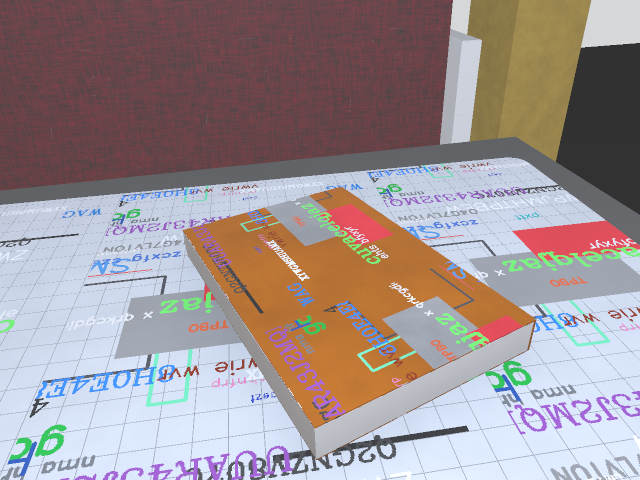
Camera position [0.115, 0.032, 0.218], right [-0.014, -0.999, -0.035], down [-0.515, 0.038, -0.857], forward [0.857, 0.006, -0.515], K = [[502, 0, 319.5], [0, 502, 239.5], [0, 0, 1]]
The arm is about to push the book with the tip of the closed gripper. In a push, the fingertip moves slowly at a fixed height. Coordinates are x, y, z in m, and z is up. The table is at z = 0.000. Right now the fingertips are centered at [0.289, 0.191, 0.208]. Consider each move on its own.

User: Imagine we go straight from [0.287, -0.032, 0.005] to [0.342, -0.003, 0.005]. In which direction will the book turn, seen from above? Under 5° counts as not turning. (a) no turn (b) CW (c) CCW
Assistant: a

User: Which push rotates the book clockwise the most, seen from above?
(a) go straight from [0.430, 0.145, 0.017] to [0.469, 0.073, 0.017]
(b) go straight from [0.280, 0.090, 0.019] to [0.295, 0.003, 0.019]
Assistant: (a)

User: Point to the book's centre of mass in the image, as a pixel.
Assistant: [332, 282]

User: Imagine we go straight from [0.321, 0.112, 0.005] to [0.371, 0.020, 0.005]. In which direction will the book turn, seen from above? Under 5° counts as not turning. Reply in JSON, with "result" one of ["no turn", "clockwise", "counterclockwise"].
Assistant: {"result": "counterclockwise"}

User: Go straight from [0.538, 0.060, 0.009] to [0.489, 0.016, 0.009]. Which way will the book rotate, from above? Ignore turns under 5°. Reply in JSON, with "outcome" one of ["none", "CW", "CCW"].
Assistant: {"outcome": "CW"}

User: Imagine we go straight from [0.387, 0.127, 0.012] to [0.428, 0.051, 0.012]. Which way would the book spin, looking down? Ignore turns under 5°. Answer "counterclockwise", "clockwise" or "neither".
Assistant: clockwise

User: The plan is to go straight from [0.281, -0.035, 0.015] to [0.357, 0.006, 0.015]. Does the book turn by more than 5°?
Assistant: No.

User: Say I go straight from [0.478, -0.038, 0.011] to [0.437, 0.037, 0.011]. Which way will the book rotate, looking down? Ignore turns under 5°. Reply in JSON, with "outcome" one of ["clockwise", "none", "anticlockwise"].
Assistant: {"outcome": "anticlockwise"}

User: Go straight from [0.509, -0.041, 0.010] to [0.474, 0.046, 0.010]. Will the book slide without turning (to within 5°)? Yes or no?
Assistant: No
